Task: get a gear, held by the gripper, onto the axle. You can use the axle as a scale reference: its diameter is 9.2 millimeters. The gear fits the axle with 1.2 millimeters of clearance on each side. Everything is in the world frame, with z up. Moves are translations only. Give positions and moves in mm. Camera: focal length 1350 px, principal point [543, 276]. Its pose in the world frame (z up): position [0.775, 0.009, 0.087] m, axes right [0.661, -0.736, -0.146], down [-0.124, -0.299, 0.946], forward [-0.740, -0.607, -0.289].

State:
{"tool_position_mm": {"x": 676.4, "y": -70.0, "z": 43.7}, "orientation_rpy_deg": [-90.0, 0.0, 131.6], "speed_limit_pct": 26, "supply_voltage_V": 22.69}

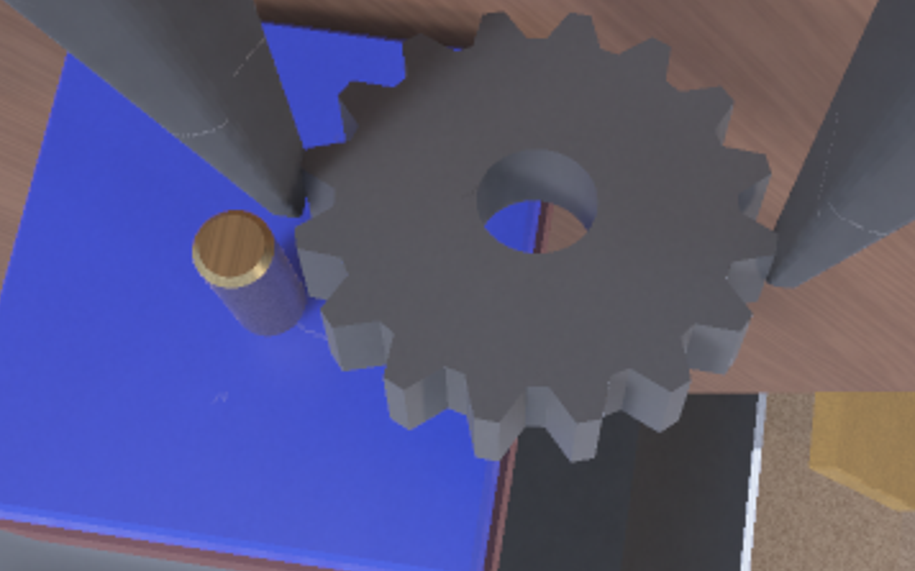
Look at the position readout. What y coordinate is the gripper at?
-70.0
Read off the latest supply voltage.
22.69 V
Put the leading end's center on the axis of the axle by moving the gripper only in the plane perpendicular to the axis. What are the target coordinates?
{"x": 654.0, "y": -44.8, "z": 44.3}
